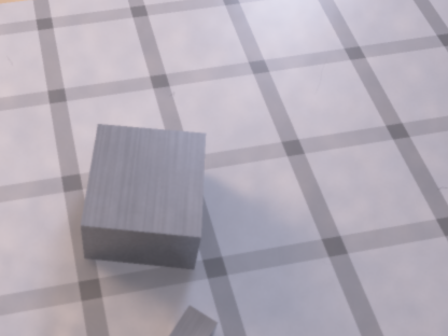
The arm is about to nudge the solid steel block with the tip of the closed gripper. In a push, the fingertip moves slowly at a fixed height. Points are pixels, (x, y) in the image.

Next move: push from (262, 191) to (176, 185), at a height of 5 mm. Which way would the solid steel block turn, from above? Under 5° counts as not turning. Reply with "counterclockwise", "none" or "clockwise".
counterclockwise
